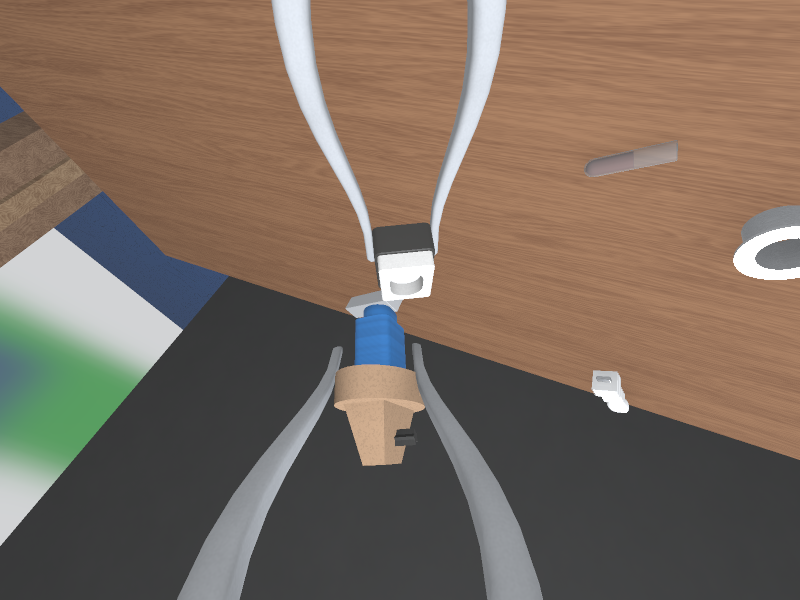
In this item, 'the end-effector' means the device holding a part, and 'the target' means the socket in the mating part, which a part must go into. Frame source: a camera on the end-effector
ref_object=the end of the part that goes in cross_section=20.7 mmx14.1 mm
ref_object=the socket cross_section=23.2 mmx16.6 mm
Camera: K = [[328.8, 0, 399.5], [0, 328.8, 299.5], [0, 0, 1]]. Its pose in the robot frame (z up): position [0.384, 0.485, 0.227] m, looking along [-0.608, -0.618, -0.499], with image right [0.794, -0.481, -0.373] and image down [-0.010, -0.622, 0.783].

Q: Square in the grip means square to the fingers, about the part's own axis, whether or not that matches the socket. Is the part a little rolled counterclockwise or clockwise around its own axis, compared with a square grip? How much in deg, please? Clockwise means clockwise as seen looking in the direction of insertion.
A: 19° counterclockwise

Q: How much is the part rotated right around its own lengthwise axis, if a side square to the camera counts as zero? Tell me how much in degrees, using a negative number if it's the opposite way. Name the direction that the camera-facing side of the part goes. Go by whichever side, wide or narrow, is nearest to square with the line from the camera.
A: -23

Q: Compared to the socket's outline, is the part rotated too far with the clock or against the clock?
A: against

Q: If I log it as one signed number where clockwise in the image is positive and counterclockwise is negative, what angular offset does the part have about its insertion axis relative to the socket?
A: -19°

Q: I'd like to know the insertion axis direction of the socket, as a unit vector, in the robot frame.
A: [-0.34, 0.34, -0.88]

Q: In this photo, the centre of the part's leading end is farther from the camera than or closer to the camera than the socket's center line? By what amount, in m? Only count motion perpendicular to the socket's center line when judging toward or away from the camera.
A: 0.005 m farther

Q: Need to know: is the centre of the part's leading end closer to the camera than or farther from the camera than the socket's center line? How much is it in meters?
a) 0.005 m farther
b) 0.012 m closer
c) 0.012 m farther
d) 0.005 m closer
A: a

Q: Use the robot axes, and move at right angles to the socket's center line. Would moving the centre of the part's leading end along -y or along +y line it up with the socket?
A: -y

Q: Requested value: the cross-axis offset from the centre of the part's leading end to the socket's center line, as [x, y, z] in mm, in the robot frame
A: [14.1, -1.7, -6.2]

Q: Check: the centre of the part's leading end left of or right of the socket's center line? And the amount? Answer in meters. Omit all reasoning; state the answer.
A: 0.015 m left

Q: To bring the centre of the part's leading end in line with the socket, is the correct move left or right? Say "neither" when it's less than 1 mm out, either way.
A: Right

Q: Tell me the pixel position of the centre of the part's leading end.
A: (380, 312)

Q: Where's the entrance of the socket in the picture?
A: (406, 285)

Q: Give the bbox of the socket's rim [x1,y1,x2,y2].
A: [390, 273, 423, 295]

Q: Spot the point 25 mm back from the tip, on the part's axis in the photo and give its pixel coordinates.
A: (381, 361)

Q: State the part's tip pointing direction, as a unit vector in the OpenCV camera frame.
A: [-0.04, -0.90, 0.43]

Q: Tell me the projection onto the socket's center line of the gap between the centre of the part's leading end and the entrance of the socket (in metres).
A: 0.011

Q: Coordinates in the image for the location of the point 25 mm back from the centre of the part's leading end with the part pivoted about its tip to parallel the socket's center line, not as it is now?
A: (384, 361)

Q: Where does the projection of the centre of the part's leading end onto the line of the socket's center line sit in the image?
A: (409, 304)

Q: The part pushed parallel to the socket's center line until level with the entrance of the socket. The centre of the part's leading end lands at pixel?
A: (378, 292)
